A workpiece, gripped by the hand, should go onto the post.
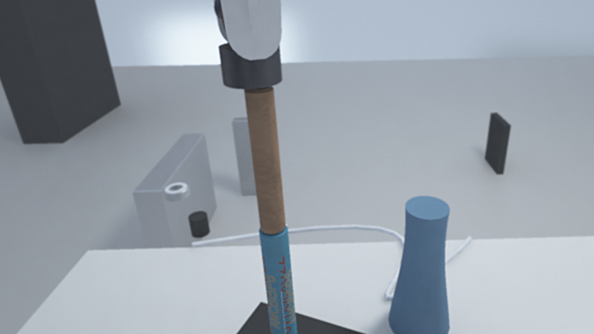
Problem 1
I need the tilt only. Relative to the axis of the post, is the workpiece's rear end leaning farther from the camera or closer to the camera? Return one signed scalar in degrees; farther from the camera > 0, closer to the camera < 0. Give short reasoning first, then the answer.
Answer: If it were straight, the workpiece would be seen about 75° from end-on
It's seen about 76° from end-on
Its rear end leans 76 - 75 = 1° farther from the camera, so its bottom points closer to the camera
Final answer: 1
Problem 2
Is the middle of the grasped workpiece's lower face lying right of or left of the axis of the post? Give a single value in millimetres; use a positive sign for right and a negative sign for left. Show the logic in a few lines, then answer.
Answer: Bottom at [253, 81], post at [258, 86]
Gap along the axis ≈ 2.1 mm
Pushed straight on, it lands at [253, 86]
Its miss has a component of 4.9 px left
Scale that way ≈ 2.64 px/mm
Offset = 4.9 / 2.64 = 1.9 mm
Final answer: -1.9
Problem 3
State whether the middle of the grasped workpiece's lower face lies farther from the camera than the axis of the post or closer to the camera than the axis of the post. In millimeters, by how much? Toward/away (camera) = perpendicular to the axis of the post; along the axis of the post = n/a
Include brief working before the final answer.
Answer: Bottom at [253, 81], post at [258, 86]
Gap along the axis ≈ 2.1 mm
Pushed straight on, it lands at [253, 86]
Its miss has a component of 0.1 px closer to the camera
Scale that way ≈ 0.69 px/mm
Offset = 0.1 / 0.69 = 0.1 mm
Final answer: Closer, 0.1 mm
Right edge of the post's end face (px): [270, 85]
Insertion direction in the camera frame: [0.02, 0.92, 0.40]
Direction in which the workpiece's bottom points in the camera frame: [0.02, 0.92, 0.40]
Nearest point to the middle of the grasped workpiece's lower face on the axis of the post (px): [258, 81]
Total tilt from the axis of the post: 0 deg
